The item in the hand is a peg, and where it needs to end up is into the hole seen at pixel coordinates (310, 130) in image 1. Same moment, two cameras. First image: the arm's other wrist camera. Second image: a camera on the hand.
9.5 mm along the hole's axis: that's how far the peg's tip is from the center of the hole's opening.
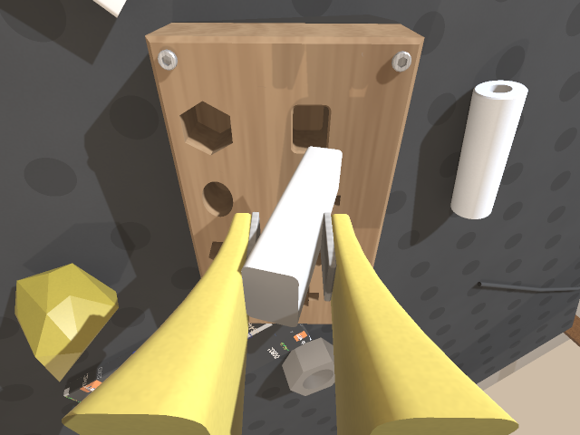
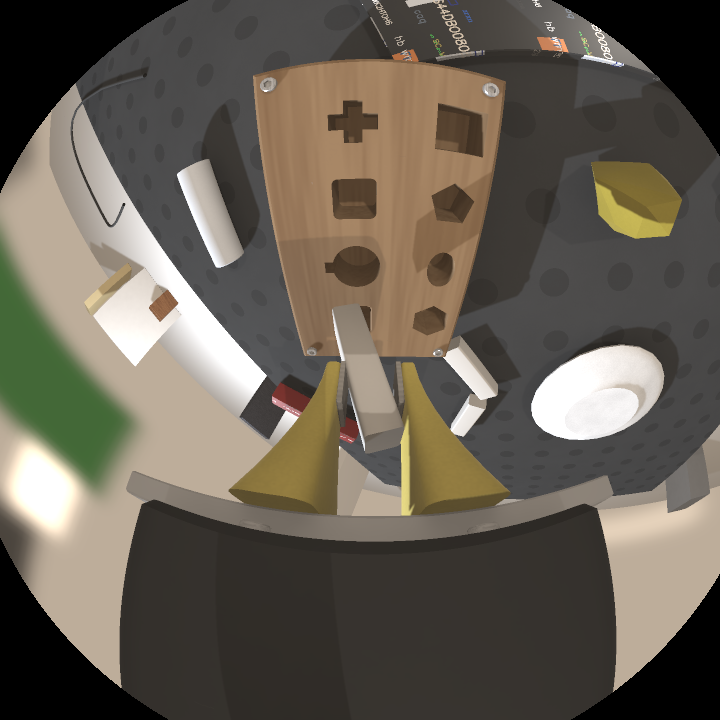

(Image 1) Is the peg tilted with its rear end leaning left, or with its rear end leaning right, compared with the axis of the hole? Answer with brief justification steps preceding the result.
Tip at (322, 169)
50 mm back along its center line: (271, 296)
If it were straight, that would be at (342, 305)
The difference has a component of 69.2 px left
At about 5.44 px/mm, that's 69.2 / 5.44 = 12.7 mm
Its rear end leans asin(12.7 / 50) = 15° that way, so its tip points right
=> Left
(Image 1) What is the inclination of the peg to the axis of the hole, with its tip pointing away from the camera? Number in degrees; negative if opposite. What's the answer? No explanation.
3
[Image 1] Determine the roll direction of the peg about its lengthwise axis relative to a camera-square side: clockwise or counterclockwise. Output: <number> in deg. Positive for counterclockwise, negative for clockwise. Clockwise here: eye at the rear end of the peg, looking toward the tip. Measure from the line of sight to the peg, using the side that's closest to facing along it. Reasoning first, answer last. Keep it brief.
Across its tip, its midline runs from (305, 167) to (340, 172)
Square to the camera, that would run from (306, 163) to (339, 176)
So it's rolled about 16° counterclockwise
=> 16
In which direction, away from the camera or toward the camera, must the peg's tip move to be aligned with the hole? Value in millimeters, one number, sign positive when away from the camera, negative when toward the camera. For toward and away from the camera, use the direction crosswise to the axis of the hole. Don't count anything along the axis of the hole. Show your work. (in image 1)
Image 1: tip at (322, 169), hole at (310, 130)
Image 2: tip at (346, 319), hole at (358, 320)
Let g be the gap along the axis, d the offset away from image 1's camera, and s the offset to the right in image 1
s ≈ 2.3 mm
In image 1 it looks 11.9 mm out along the axis: 0.39 g + 0.92 d - 0.03 s = 11.9
In image 2 it looks 0.0 mm out along the axis: 0.65 g - 0.73 d + 0.18 s = 0.0
Solving: g = 9.5 mm, d = 9.0 mm
=> -9.0
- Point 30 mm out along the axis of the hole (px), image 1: (315, 180)
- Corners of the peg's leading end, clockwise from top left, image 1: (306, 145), (342, 150), (338, 192), (305, 187)
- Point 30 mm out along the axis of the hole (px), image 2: (355, 375)
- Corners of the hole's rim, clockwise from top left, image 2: (344, 307), (370, 307), (370, 332), (347, 332)
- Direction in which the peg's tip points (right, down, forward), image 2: [-0.25, -0.76, 0.60]
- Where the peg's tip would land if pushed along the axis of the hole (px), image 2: (348, 304)
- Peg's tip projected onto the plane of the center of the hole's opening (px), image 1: (320, 155)
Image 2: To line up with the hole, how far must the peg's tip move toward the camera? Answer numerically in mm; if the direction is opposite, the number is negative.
-8.0
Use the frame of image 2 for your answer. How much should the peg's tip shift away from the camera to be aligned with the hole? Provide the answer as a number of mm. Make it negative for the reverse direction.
8.0
